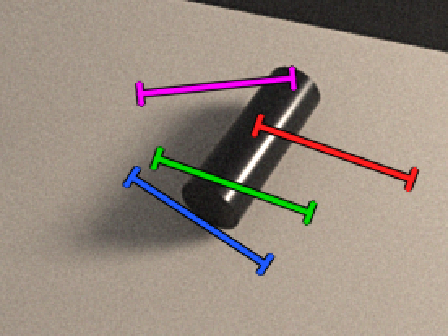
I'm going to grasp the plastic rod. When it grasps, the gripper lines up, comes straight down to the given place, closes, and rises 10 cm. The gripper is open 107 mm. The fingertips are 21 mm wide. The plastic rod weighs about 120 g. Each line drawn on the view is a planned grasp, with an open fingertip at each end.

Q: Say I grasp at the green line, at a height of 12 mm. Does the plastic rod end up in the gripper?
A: Yes
